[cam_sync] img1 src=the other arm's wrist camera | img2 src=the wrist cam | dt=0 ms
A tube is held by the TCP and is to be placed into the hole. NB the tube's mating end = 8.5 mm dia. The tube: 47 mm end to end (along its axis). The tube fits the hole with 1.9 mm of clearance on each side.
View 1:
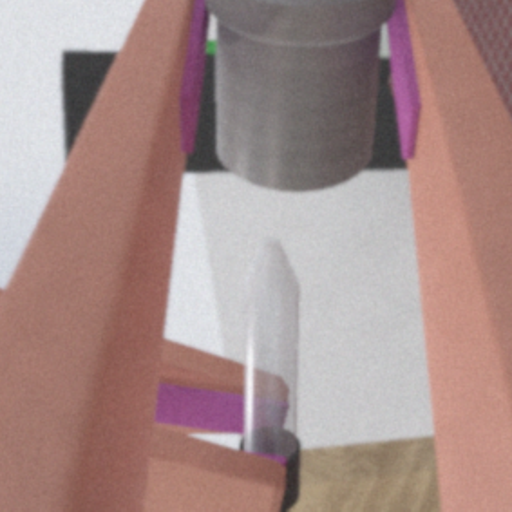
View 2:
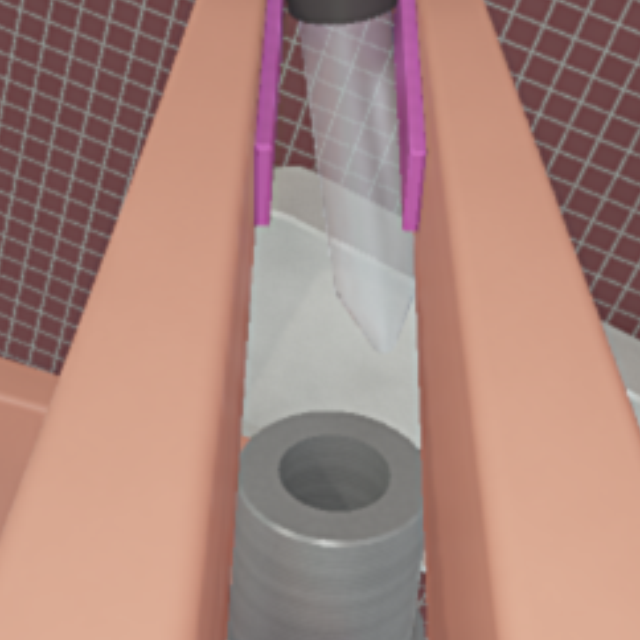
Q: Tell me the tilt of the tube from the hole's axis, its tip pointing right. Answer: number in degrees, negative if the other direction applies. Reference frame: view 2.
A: 11.0
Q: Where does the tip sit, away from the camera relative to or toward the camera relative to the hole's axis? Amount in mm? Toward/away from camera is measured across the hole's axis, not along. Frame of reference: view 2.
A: toward, 2.5 mm
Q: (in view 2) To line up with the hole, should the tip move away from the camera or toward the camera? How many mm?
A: away, 2.5 mm
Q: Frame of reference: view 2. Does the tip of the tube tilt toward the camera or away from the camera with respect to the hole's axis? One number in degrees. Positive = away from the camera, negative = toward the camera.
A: -0.5
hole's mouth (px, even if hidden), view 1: (294, 148)
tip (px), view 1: (272, 239)
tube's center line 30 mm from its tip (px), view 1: (270, 407)
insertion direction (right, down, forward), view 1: [0.05, -0.87, -0.49]
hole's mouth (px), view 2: (334, 472)
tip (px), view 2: (384, 347)
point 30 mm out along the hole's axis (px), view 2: (358, 238)
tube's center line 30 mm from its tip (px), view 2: (352, 79)
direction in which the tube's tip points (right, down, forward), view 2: [0.10, 0.90, 0.43]
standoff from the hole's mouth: 19.0 mm
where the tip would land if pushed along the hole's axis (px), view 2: (367, 491)
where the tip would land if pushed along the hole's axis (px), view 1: (275, 134)
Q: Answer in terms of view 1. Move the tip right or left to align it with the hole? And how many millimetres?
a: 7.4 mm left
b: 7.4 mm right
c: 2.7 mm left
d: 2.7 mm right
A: d
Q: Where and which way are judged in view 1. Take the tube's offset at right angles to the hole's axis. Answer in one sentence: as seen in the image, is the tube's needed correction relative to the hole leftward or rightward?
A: Its needed correction is rightward.
